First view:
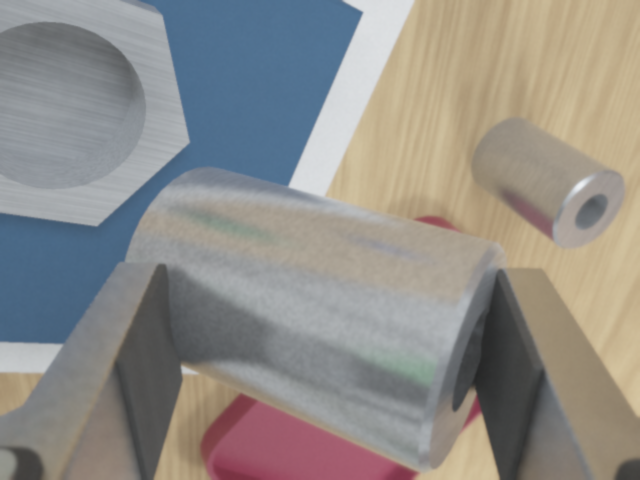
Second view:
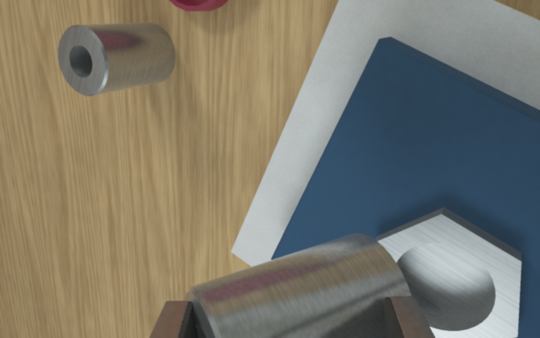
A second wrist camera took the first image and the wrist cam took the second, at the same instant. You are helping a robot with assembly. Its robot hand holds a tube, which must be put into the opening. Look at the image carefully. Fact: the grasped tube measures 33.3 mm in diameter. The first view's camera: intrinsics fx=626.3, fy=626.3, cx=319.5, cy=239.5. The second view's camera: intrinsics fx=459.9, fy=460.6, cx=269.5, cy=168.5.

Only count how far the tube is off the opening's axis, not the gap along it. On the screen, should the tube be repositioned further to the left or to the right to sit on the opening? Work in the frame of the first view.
It should be repositioned further to the left.
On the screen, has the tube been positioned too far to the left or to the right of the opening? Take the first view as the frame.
It has been positioned too far to the right.
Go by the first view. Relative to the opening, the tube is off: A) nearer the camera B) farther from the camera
B
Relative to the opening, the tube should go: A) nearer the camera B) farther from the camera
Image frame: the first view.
A
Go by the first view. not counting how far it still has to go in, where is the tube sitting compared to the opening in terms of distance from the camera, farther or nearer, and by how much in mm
farther, 18.2 mm
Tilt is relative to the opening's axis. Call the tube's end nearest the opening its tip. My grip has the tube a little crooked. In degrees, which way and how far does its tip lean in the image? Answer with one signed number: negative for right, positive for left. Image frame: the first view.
35°
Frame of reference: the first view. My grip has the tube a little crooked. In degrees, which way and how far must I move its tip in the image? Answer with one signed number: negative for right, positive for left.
-35°
